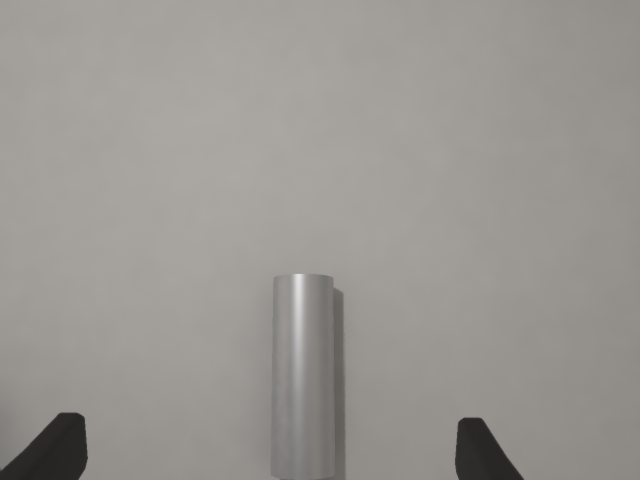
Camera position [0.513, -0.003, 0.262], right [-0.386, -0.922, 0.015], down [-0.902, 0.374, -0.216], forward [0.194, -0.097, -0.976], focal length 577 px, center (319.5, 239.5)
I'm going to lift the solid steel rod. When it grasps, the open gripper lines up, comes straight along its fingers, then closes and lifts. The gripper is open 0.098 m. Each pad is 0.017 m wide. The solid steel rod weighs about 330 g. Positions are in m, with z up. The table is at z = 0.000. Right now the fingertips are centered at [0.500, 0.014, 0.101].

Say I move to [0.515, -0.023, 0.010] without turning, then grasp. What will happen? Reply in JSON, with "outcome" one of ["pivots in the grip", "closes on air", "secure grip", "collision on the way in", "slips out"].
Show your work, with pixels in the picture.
Open fingertips: [238, 344] and [466, 347]
Their height above the table: 0.010 m
Way in: clear.
The fingers overlap it by 0.022 m from their tips.
Width at the pads: 0.027 m
Once gripped, the pads press on it about 5° from head-on.
Weight: about 330 g
Center of mass: [303, 372]
The pads can hold that.
Answer: {"outcome": "secure grip"}
